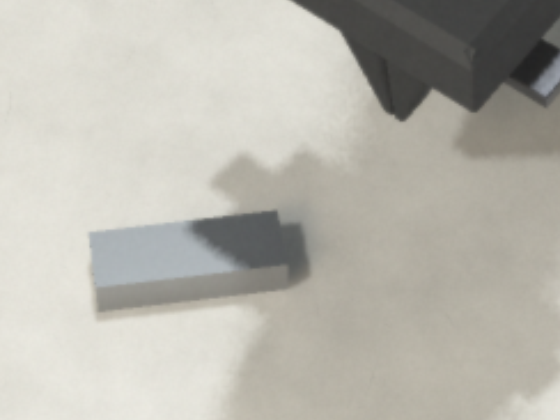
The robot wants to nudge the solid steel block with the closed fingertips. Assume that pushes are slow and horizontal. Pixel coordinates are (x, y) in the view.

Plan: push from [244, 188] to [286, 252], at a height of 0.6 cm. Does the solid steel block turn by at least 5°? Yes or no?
Yes
